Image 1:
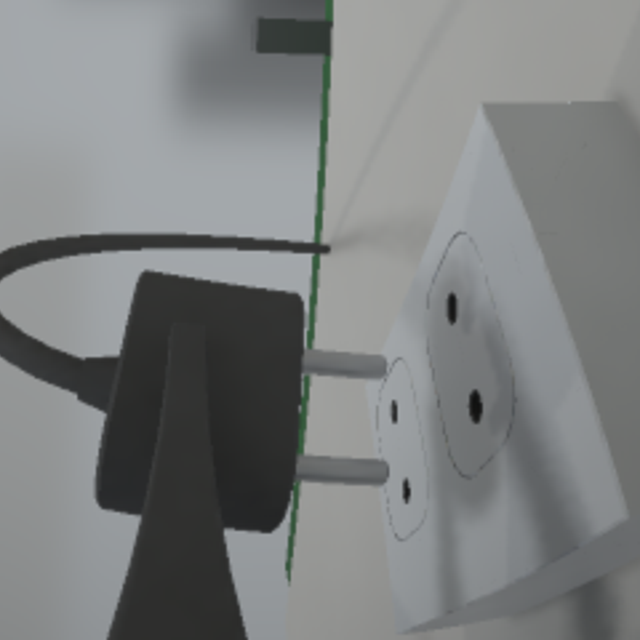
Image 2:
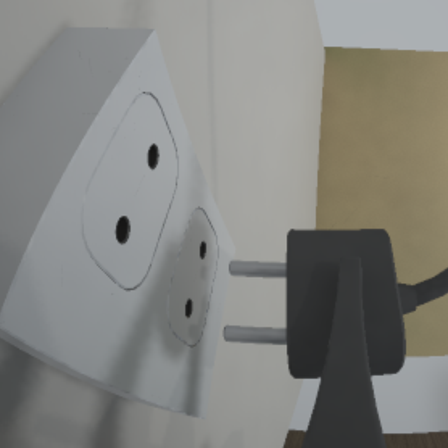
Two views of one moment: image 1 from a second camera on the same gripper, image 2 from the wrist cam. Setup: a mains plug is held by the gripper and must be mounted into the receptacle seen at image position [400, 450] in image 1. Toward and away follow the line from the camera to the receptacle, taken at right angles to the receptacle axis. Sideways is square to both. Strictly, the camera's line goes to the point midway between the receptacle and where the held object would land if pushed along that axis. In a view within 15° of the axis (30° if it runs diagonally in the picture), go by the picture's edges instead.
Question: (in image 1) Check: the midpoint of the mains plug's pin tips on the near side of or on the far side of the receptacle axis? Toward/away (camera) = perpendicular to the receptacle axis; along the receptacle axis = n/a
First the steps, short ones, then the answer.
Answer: Image 1: leading end at (385, 419), receptacle at (400, 450)
Image 2: leading end at (227, 299), receptacle at (138, 191)
Let g be the gap along the axis, d the offset away from image 1's camera, and s the offset downward in image 1
s ≈ -6.3 mm
In image 1 it looks 2.1 mm out along the axis: 0.96 g + 0.27 d + 0.01 s = 2.1
In image 2 it looks 25.3 mm across the axis (down is positive): -0.8 d + 0.6 s = 25.3
Solving: g = 12.5 mm, d = -36.4 mm
So: near side
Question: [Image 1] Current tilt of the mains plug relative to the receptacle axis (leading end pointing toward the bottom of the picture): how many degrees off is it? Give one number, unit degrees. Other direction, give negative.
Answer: 7
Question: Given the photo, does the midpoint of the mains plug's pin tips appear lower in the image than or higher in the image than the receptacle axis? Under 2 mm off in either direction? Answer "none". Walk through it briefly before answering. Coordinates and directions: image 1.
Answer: Leading end at (385, 419), receptacle at (400, 450)
Gap along the axis ≈ 12.5 mm
Pushed straight in, it lands at (459, 412)
Its miss has a component of 31.8 px toward the top of the picture
Scale that way ≈ 5.05 px/mm
Offset = 31.8 / 5.05 = 6.3 mm
So: higher
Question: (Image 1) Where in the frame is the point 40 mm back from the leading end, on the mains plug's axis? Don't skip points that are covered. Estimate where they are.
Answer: (133, 388)
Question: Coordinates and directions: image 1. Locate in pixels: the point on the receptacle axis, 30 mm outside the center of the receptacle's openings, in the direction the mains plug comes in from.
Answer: (256, 457)
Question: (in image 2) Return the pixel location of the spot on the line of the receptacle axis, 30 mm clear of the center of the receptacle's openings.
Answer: (278, 208)
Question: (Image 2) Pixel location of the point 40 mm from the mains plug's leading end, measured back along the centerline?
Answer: (383, 300)
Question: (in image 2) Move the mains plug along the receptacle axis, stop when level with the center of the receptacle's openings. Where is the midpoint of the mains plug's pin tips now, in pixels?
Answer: (182, 291)
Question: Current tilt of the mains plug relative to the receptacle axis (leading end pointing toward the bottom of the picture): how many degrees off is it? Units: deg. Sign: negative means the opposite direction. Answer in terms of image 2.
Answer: 4
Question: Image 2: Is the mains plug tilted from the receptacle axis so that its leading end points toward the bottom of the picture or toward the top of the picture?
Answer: down
